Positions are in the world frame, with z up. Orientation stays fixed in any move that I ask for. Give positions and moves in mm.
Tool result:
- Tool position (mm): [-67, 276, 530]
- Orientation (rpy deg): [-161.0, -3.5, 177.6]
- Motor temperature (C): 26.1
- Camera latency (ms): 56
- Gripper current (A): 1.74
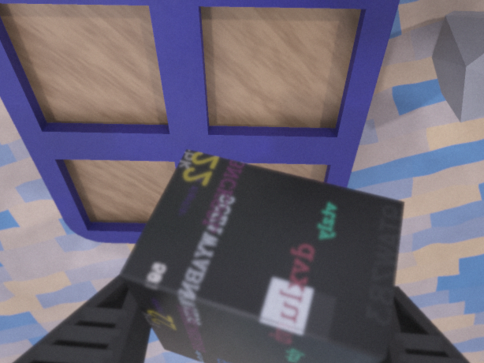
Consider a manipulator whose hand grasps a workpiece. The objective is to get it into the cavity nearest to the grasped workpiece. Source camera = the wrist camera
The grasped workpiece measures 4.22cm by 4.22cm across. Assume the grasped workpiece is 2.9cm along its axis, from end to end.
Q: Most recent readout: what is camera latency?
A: 56 ms

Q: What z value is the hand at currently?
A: 530
